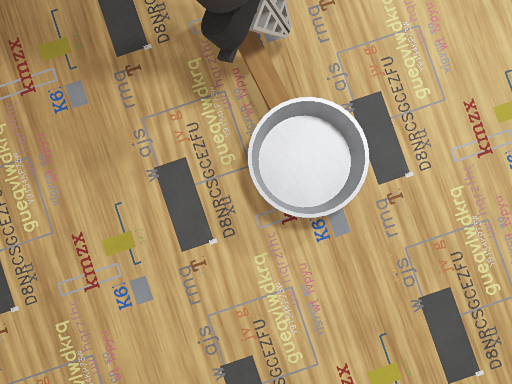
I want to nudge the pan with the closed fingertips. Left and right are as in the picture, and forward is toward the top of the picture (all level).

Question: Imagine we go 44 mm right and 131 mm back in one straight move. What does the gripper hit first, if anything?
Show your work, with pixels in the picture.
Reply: Path of the gripper's tip: (287, 32) to (333, 165)
Height above the table: 34 mm to 34 mm
After 61 mm, a finger hits the pan at (304, 97).
Answer: The pan
